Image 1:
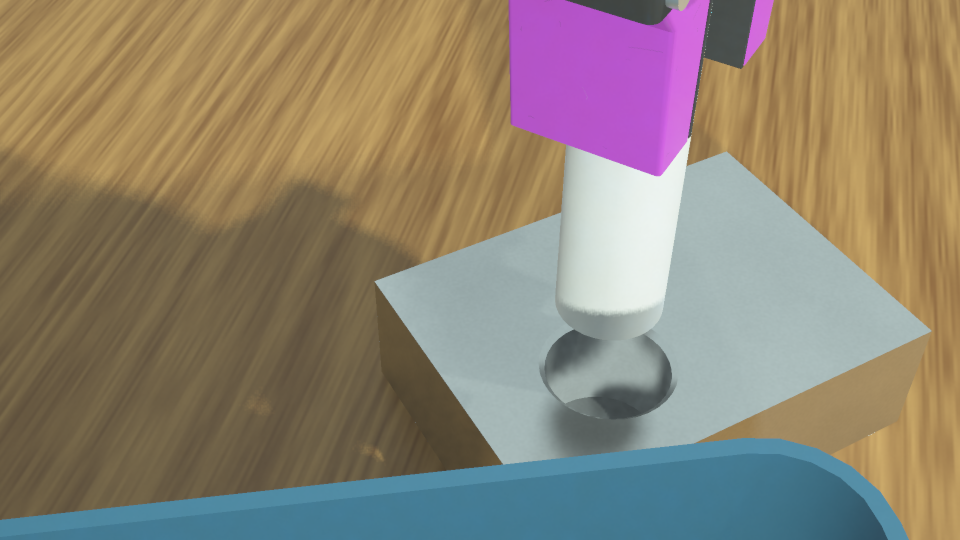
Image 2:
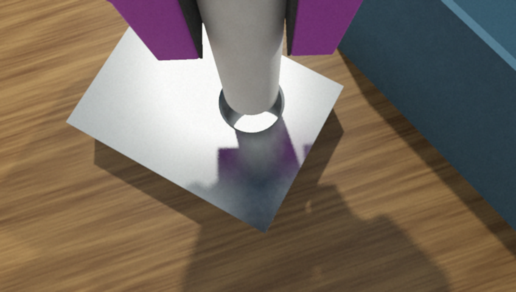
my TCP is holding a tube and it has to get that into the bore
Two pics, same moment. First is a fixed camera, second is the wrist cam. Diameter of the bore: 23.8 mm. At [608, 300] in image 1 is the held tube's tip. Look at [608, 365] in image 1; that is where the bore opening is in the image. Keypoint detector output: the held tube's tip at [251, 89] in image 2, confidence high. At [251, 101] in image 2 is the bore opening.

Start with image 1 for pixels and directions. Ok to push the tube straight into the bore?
Yes. It's lined up and straight, so guide it straight in.
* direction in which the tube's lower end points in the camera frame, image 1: [-0.01, 0.72, 0.69]
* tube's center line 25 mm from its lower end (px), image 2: [248, 58]
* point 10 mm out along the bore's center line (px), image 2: [250, 92]
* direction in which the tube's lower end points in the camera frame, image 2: [0.02, 0.22, 0.98]
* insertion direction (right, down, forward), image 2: [0.02, 0.21, 0.98]
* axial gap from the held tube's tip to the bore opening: 17 mm
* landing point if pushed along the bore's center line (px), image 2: [252, 104]
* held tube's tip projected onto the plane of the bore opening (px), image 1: [601, 364]
